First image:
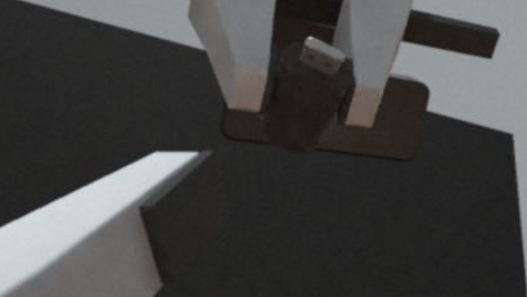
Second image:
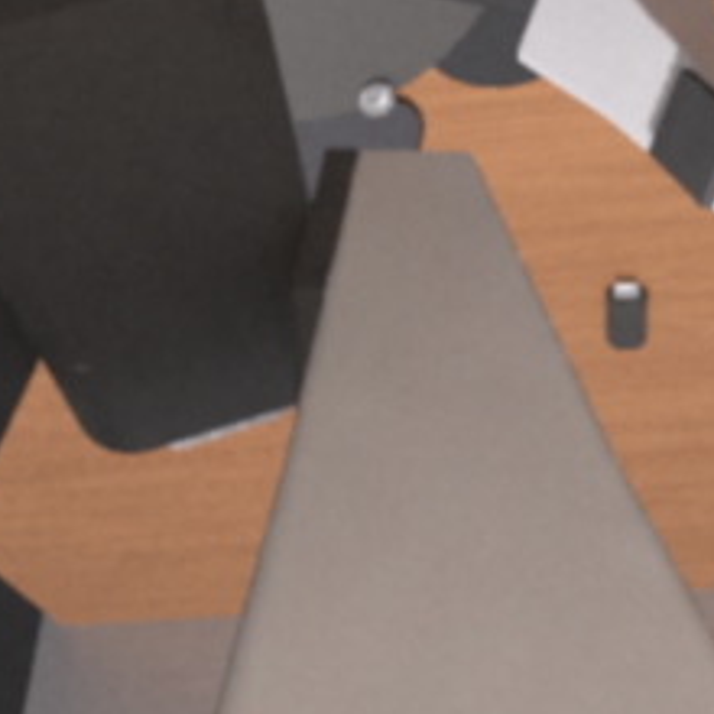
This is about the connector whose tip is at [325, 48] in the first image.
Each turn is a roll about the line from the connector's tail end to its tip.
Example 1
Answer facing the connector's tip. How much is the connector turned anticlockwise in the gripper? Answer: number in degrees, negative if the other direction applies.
-19
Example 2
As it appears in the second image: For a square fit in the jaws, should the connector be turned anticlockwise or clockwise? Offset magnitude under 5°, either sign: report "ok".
clockwise
